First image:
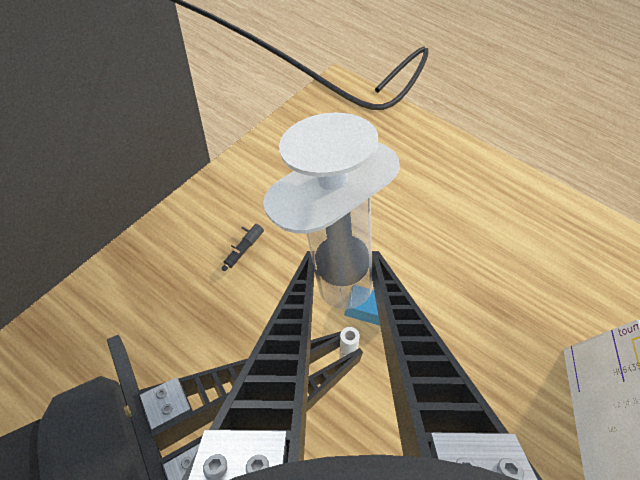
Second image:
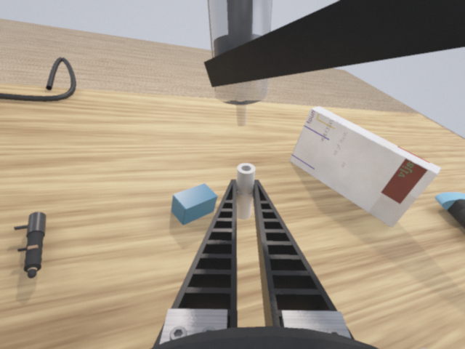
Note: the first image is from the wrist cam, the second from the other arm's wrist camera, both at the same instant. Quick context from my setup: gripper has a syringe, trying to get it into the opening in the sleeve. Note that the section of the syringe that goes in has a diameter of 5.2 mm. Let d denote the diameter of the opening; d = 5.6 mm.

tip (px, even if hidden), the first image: (347, 304)
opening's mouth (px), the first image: (350, 335)
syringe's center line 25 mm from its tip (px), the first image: (343, 274)
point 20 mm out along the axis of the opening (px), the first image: (351, 316)
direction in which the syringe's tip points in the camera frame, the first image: [0.12, 0.64, 0.76]
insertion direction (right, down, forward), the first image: [0.02, 0.64, 0.76]
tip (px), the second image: (241, 124)
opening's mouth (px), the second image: (246, 168)
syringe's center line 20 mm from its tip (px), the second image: (240, 84)
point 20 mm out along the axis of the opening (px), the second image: (248, 135)
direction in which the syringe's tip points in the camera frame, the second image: [0.03, 0.75, 0.66]
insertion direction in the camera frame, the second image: [-0.03, 0.80, 0.60]
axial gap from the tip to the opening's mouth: 26.4 mm
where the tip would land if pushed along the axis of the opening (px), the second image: (239, 168)
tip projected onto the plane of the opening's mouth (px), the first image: (345, 330)
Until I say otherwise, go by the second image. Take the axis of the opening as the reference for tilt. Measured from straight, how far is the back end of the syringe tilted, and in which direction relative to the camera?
4.9°, toward the camera
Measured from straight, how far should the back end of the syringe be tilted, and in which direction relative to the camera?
4.9°, away from the camera
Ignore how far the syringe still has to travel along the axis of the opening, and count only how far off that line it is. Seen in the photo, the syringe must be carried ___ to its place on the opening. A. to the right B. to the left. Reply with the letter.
A
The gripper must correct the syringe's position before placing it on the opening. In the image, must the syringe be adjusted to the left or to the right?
To the right
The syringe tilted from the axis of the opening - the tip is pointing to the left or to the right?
right
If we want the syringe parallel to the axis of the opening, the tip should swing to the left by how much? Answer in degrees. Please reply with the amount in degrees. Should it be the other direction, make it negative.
+3.1
